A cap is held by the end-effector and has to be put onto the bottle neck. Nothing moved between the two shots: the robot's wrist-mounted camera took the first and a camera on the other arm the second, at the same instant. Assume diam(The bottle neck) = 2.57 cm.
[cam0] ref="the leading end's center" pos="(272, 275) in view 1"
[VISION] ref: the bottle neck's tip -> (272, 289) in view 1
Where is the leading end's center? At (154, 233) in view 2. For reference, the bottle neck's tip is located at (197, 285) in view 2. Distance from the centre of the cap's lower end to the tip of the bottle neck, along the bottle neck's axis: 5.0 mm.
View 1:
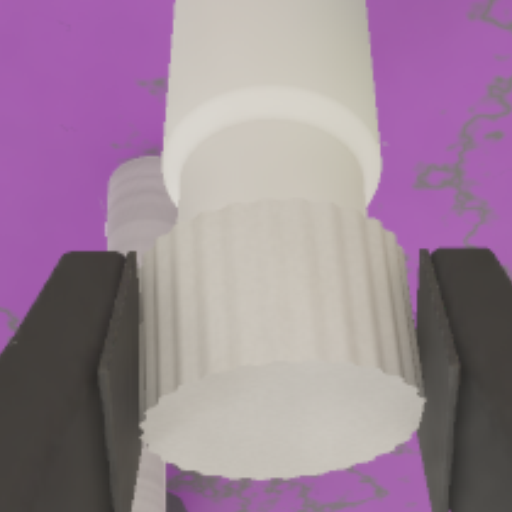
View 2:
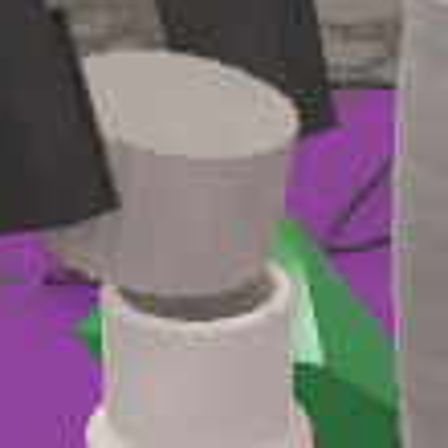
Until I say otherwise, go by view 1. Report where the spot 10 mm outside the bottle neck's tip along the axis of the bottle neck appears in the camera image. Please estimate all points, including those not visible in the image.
(273, 350)
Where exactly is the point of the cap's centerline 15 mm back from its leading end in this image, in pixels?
(281, 387)
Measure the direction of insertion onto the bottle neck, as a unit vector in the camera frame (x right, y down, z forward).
[-0.03, -0.77, 0.64]
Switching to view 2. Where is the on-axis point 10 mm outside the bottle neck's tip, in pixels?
(196, 215)
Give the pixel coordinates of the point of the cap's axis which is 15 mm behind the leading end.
(171, 134)
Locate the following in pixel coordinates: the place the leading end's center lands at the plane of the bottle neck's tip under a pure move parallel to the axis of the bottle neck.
(155, 266)
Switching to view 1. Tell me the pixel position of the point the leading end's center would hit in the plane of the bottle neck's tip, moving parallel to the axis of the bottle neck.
(271, 245)
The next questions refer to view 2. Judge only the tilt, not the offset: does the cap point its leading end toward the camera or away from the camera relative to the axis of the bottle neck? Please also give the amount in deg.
away, 5 degrees
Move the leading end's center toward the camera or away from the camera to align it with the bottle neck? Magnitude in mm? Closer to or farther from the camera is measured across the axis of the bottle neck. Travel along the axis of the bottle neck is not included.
toward, 5.9 mm
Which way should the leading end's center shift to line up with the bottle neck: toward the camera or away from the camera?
toward
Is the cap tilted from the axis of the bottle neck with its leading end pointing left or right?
left
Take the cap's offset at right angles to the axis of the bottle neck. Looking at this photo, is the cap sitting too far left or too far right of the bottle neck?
It's sitting too far left.
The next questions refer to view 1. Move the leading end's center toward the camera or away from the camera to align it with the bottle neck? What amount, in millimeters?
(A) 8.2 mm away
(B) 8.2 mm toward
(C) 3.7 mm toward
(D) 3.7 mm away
A
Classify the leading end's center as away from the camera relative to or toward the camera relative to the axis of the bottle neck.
toward
